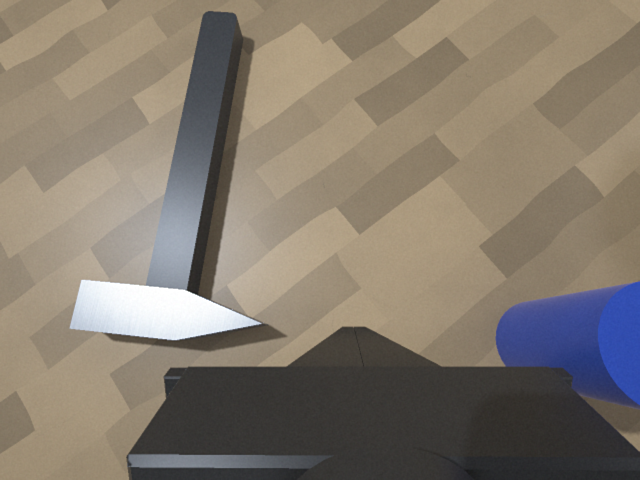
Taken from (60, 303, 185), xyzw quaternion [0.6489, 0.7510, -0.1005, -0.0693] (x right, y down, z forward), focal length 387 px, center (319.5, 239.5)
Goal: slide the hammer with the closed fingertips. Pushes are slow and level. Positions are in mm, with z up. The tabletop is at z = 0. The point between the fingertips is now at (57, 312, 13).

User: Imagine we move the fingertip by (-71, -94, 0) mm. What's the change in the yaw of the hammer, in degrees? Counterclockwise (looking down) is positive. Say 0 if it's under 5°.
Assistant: 17

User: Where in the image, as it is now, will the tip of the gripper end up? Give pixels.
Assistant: (181, 155)

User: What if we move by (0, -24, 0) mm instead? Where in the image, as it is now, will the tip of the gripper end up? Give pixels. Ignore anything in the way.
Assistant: (299, 324)
